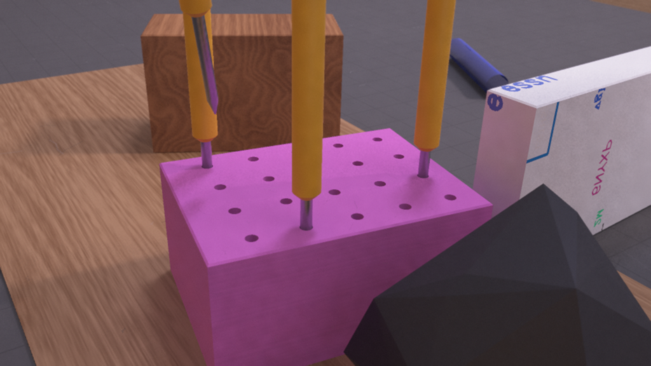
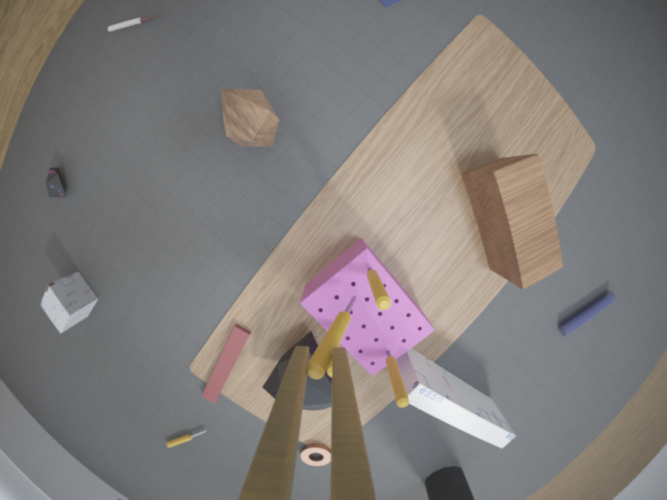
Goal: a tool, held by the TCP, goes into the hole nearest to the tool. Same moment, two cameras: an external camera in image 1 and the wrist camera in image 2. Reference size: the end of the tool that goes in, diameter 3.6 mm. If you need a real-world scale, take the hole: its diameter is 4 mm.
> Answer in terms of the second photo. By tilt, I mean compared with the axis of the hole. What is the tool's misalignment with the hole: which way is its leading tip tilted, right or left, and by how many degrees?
Right, 15 degrees
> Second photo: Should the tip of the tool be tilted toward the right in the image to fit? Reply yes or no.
no
